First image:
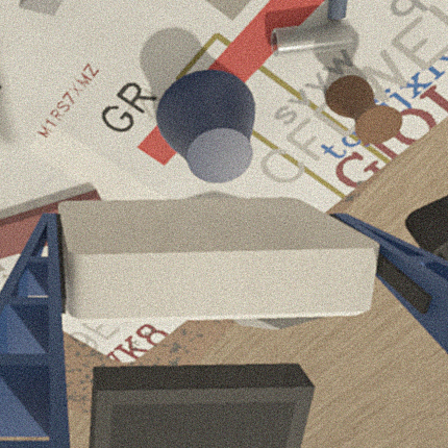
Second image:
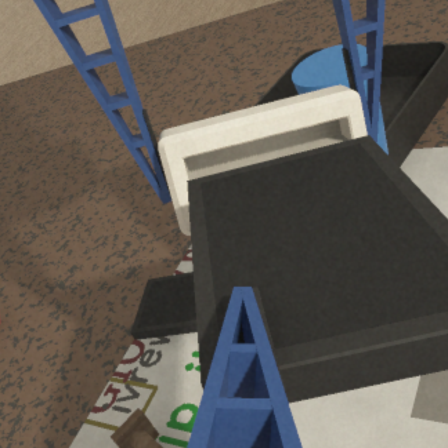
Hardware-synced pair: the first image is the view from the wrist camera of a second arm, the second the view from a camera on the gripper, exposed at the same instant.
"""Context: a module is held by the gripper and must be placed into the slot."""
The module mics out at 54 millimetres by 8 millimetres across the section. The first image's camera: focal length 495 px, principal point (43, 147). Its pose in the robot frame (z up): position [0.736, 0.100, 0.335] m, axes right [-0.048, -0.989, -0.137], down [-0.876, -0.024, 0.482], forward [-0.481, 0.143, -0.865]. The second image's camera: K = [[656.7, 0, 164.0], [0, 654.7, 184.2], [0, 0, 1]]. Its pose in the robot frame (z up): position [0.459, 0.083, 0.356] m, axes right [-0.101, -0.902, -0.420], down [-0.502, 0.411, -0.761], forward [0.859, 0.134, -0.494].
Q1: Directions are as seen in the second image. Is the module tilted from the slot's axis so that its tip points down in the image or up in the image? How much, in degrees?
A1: Up, 7°
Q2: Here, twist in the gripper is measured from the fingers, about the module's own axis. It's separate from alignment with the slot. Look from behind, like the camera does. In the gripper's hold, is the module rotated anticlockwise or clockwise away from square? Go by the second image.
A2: It's rotated anticlockwise by 16 degrees.
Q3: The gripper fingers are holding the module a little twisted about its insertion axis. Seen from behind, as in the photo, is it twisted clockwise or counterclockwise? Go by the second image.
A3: Counterclockwise
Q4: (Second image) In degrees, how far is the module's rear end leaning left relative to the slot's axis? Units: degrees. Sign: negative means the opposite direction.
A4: -1
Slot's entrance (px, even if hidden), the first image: (207, 295)
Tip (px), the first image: (202, 375)
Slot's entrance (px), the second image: (267, 151)
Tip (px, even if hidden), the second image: (279, 169)
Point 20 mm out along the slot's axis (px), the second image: (275, 165)
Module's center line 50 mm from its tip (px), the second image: (314, 248)
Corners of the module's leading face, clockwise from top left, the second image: (188, 181), (367, 136), (371, 158), (194, 202)
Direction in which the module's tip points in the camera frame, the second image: [0.01, -0.37, 0.93]
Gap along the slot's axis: 22.4 mm
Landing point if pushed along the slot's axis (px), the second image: (269, 153)
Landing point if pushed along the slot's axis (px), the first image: (207, 293)
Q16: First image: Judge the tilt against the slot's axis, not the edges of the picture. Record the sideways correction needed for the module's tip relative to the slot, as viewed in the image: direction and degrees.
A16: Left, 3°
